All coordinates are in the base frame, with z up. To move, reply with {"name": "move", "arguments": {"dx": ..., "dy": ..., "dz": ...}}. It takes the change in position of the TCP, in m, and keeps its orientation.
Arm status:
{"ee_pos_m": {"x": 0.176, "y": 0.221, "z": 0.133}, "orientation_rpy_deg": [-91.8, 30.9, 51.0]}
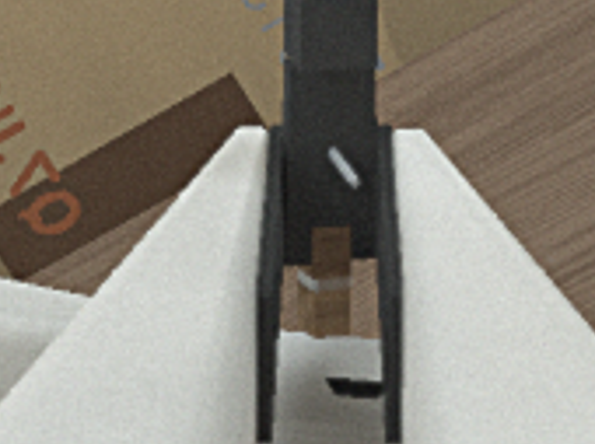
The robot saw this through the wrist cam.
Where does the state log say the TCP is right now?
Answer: {"x": 0.176, "y": 0.221, "z": 0.133}
